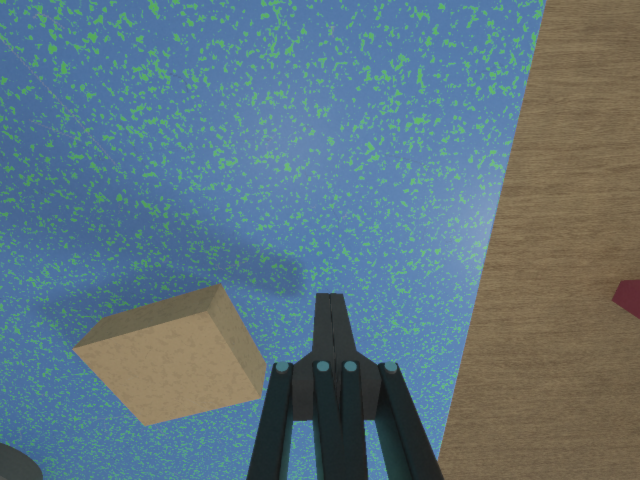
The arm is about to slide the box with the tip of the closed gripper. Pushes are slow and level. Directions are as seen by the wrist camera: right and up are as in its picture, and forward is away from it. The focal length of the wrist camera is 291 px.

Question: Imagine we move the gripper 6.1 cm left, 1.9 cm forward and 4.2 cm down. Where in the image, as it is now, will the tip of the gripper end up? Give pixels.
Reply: (227, 372)

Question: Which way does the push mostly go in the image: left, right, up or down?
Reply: left

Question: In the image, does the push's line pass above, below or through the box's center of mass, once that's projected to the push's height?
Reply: Below it

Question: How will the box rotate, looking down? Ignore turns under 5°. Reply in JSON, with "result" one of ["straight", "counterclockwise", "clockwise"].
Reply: {"result": "clockwise"}
